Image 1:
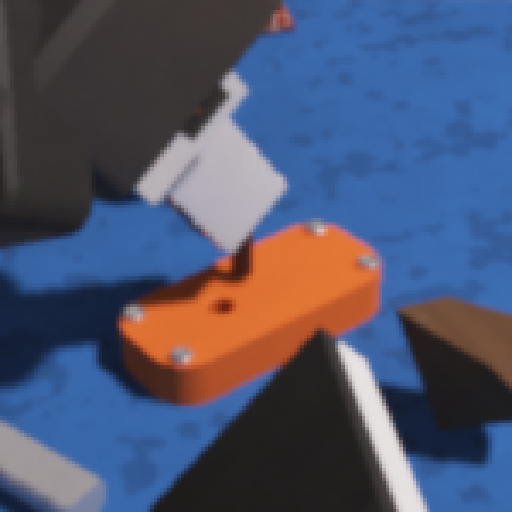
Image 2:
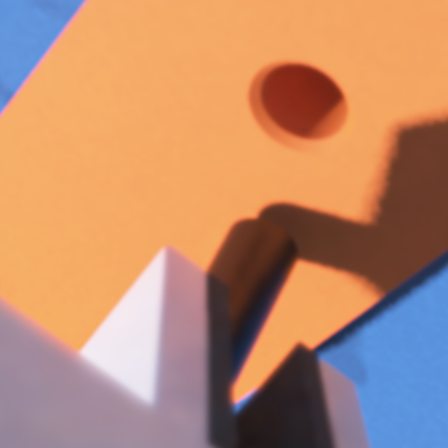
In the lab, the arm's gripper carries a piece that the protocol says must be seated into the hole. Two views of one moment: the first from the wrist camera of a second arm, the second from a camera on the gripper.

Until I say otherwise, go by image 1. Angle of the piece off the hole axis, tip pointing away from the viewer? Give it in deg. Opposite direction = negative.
-1

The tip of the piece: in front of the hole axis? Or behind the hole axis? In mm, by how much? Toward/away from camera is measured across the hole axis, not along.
11 mm behind

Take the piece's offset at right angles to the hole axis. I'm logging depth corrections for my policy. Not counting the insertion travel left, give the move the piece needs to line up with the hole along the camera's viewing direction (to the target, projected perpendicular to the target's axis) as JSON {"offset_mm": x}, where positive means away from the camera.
{"offset_mm": -11}
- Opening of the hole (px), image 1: [219, 305]
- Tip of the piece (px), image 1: [241, 271]
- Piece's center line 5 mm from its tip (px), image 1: [241, 256]
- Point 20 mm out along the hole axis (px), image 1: [217, 241]
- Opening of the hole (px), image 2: [300, 108]
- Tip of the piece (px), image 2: [262, 246]
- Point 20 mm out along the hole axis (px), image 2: [199, 295]
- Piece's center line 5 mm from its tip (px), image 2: [239, 290]
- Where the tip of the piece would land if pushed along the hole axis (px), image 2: [273, 226]
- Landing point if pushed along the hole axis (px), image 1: [241, 279]

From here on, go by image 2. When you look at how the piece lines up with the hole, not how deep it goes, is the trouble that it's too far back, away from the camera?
Yes
